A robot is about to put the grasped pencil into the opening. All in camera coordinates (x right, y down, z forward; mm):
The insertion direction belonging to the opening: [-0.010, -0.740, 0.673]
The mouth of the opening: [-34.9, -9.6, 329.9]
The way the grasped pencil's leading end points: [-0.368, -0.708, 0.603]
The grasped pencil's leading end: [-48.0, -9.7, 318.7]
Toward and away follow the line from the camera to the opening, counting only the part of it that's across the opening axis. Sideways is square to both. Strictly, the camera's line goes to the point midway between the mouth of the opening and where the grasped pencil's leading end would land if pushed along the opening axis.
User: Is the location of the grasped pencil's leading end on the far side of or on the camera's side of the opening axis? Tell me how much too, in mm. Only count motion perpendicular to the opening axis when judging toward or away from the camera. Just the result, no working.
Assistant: camera's side, 6.1 mm

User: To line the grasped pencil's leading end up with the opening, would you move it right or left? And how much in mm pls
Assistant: right, 14.4 mm

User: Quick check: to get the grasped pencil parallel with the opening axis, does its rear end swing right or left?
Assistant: left
